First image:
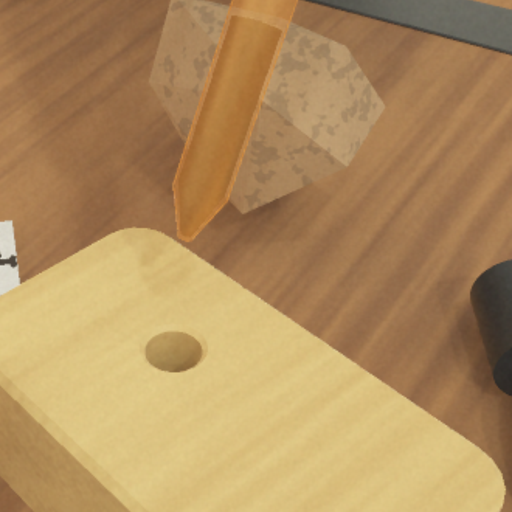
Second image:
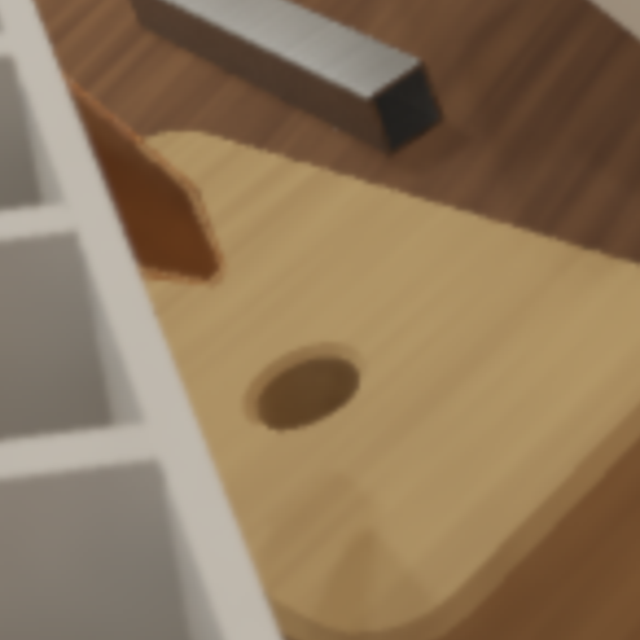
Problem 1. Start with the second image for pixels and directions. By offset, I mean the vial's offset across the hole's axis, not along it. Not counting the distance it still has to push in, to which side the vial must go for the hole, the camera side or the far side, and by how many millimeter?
To the far side, 6.8 mm.
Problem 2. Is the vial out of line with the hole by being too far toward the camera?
Yes
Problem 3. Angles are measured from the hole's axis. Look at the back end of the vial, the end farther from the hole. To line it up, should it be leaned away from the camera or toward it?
Away
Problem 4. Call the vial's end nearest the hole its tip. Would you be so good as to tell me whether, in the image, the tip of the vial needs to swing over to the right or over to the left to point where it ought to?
It needs to swing 21° over to the left.
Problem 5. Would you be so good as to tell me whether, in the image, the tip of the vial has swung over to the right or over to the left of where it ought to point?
It has swung 21° over to the right.
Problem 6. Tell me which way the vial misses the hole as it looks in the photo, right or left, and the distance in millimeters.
Left, 3.6 millimeters
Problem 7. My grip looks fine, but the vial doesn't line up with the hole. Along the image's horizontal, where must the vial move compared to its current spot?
To the right of it.
